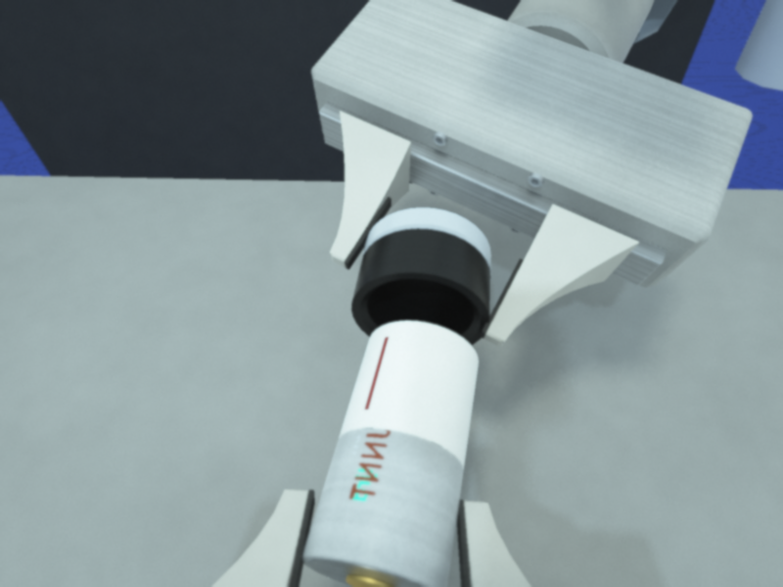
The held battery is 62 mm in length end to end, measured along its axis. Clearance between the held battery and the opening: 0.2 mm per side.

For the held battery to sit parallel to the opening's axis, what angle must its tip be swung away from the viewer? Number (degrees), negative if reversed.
-0.5
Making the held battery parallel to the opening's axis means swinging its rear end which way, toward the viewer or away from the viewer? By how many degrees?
away, 0.5 deg
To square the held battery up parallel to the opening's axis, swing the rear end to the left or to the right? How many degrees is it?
right, 5.0 deg
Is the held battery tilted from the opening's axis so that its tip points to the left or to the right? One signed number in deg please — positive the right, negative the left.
5.0
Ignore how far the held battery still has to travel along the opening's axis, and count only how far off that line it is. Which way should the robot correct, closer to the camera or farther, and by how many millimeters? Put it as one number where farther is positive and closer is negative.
-1.7 mm
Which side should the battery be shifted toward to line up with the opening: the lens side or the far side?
the lens side
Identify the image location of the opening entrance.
(419, 318)
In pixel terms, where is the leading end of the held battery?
(422, 353)
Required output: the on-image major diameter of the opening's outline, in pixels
108 px
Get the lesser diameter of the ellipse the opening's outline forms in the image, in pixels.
63 px
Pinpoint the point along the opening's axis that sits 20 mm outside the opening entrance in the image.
(411, 374)
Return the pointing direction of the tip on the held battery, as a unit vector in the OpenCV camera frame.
[0.22, -0.76, 0.61]
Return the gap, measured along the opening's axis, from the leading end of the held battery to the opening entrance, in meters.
0.0116 m
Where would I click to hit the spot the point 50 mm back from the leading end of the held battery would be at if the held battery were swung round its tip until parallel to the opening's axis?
(401, 534)
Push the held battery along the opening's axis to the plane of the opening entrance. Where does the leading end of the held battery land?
(426, 322)
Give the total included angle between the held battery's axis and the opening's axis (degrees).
5.0 deg
